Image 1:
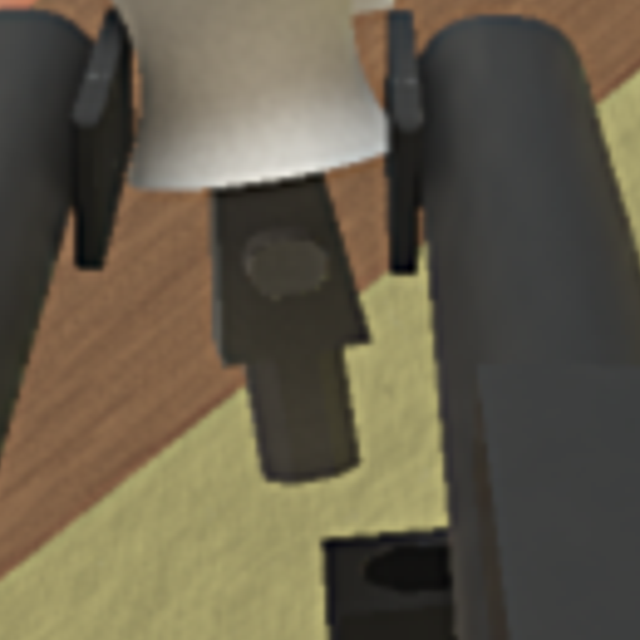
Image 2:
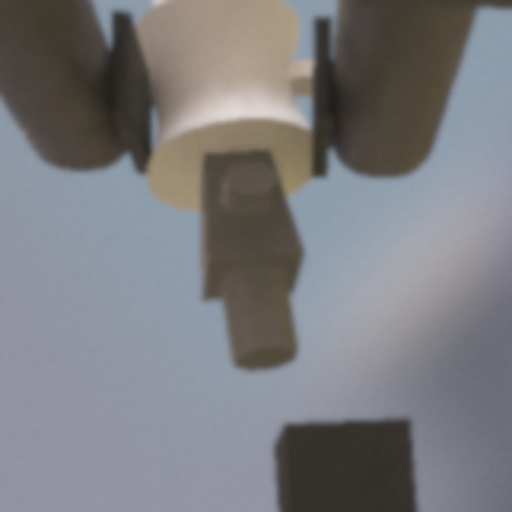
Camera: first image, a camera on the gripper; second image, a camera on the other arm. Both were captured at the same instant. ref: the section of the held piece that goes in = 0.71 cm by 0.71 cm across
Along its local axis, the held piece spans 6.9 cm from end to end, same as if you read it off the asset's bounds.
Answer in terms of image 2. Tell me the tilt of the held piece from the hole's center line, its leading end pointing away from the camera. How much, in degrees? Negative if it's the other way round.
-7

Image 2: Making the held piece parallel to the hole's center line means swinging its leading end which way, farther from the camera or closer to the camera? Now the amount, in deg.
farther, 7 degrees

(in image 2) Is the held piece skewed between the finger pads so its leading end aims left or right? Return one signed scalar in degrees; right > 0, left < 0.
9

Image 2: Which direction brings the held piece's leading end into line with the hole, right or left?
right

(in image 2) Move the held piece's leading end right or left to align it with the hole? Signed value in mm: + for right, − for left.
7.5

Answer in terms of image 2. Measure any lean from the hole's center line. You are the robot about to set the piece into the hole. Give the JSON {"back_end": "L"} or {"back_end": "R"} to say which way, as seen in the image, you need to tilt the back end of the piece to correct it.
{"back_end": "R"}

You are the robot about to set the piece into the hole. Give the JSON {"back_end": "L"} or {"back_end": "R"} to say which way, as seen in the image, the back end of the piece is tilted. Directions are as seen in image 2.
{"back_end": "L"}
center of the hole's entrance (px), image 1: (420, 566)
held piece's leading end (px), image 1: (310, 469)
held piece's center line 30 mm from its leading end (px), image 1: (246, 57)
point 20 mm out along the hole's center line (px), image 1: (406, 306)
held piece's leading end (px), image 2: (265, 359)
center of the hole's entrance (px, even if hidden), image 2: (340, 432)
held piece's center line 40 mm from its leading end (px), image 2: (211, 28)
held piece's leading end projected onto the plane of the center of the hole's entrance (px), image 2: (270, 435)
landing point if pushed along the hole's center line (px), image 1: (317, 576)

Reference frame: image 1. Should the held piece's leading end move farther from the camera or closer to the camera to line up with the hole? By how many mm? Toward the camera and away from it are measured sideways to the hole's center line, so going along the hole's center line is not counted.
farther, 0.8 mm

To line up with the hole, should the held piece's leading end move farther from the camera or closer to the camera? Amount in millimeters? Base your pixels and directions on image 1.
farther, 0.8 mm
